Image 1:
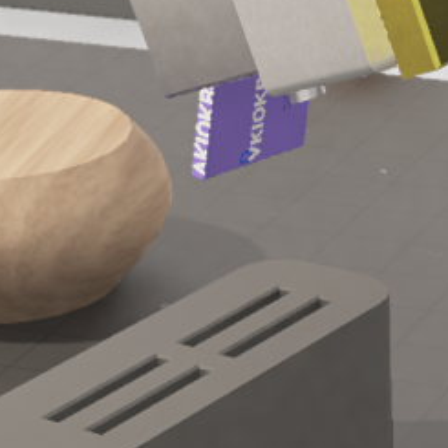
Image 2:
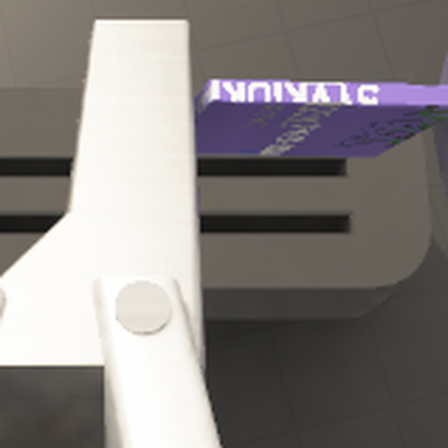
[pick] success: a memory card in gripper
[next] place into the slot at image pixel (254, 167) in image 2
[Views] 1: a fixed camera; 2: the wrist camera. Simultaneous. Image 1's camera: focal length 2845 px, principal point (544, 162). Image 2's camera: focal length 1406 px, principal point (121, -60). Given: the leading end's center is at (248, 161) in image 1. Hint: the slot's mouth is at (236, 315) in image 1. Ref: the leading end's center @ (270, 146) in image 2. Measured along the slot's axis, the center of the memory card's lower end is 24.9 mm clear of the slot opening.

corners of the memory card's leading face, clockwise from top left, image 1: (191, 176), (292, 142), (303, 146), (203, 180)
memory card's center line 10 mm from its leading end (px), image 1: (256, 94)
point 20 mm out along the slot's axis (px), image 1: (231, 187)
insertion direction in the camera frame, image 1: [0.00, 0.94, 0.34]
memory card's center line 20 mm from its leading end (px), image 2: (309, 115)
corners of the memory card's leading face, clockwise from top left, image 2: (166, 134), (373, 139), (373, 157), (166, 153)
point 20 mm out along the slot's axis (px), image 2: (269, 125)
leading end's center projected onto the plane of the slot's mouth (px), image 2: (251, 195)
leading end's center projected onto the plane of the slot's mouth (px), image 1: (255, 321)
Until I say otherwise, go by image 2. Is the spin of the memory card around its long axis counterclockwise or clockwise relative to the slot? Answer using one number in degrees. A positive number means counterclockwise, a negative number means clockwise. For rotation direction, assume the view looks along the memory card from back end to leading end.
0.0
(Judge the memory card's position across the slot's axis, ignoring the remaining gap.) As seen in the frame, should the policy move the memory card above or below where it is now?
Above
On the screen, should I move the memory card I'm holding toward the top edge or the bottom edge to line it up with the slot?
top
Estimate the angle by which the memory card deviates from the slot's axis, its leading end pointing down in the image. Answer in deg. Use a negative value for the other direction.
-6.1
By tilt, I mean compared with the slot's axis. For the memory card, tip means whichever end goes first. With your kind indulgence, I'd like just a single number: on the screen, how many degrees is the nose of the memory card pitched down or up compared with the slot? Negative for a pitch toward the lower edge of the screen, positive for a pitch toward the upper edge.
+6.1°
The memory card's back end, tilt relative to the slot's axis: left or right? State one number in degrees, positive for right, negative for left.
5.5
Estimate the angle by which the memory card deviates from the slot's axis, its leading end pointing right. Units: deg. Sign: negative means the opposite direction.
-5.5
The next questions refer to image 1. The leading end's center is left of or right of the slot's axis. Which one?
right
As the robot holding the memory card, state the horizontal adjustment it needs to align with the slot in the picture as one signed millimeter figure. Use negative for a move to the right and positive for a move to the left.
+2.7 mm
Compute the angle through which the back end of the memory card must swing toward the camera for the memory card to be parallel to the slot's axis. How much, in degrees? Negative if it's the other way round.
0.6
